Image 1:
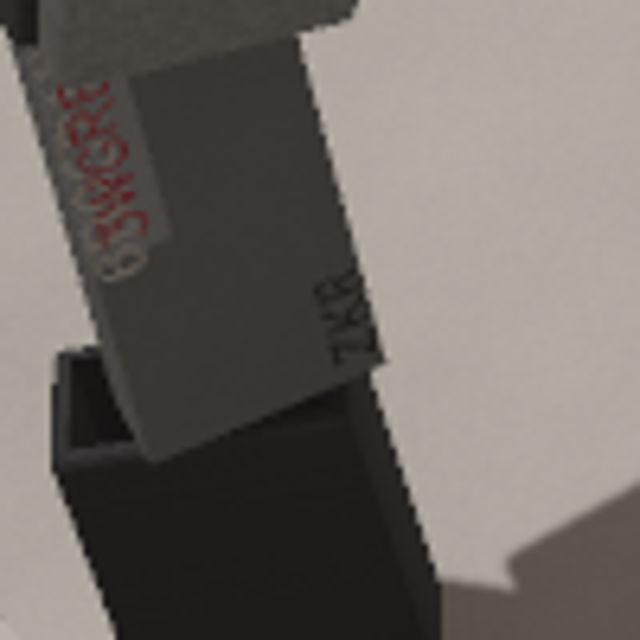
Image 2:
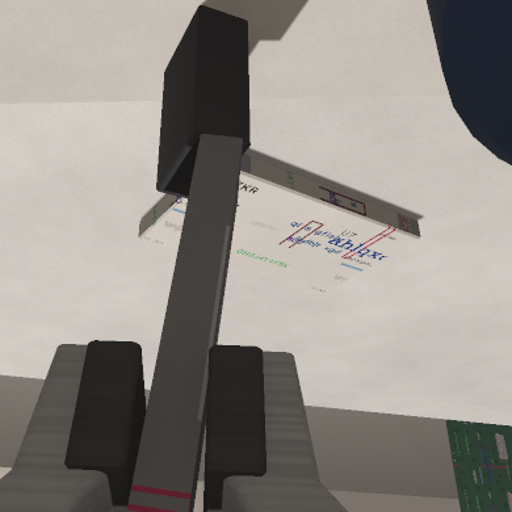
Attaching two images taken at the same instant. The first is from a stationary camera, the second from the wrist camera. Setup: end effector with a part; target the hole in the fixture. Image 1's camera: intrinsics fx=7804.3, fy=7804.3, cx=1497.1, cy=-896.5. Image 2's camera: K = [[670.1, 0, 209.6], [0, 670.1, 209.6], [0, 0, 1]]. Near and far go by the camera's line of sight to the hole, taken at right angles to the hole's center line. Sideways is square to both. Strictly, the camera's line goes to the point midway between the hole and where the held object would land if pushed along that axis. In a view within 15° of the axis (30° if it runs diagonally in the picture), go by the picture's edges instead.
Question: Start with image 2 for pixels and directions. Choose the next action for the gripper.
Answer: Tilt the part's rear end 7 degrees right and 3 degrees away from the camera, pivoting on its leading end. Turn it 22 degrees clockwise, as seen from its rear end. Shift the part 4 mm left and 3 mm away from the camera. Then push it straight in.
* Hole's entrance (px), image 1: (199, 384)
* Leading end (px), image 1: (253, 391)
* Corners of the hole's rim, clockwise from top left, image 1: (70, 360), (330, 318), (329, 408), (67, 450)
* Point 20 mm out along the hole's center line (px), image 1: (134, 201)
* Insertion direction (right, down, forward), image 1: [0.11, 0.74, 0.66]
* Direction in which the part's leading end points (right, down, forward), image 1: [0.12, 0.82, 0.56]
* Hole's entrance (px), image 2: (200, 169)
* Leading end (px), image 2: (220, 165)
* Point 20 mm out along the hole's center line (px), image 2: (198, 264)
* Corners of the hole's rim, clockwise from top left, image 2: (199, 136), (241, 147), (202, 199), (163, 190)
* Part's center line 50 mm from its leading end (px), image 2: (175, 438)
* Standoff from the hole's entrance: 1 mm
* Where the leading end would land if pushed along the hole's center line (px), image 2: (220, 161)
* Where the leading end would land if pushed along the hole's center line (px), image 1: (256, 400)
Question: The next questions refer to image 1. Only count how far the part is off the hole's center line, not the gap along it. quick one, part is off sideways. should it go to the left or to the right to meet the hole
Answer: to the left
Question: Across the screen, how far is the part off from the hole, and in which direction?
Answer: 3 mm to the right
